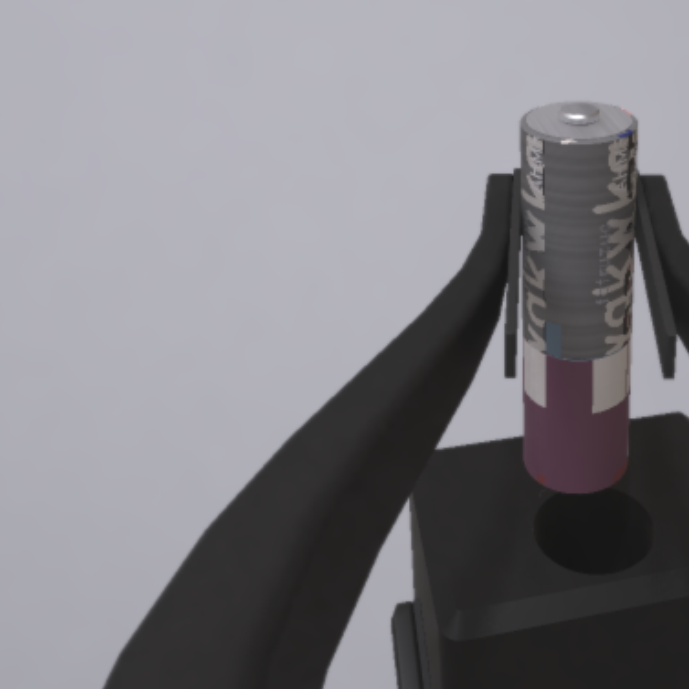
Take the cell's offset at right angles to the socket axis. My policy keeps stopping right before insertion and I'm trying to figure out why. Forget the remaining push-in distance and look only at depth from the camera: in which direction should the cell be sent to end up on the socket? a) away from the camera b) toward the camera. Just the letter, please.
b
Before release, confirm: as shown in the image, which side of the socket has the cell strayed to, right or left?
Left
